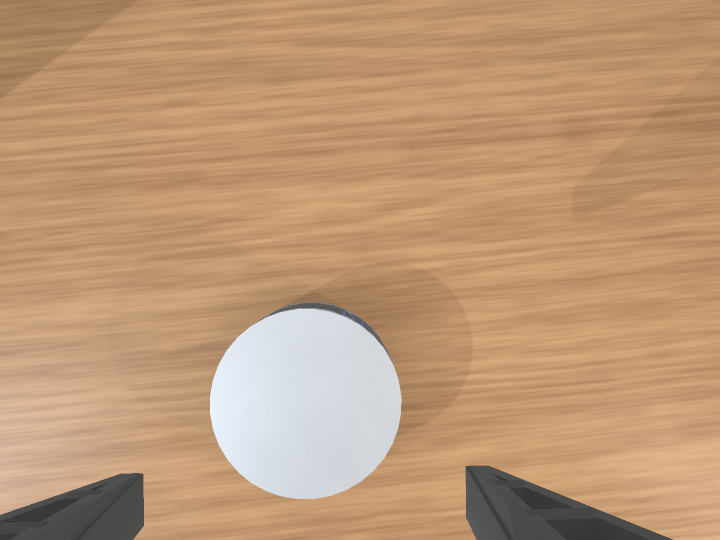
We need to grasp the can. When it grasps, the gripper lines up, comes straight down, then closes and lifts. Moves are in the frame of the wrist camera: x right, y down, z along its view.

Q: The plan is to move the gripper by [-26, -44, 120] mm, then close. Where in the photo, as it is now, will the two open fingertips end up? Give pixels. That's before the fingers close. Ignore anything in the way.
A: [207, 285] and [355, 283]

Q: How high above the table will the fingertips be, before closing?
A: 11 mm

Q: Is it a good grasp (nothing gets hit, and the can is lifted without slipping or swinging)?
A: No
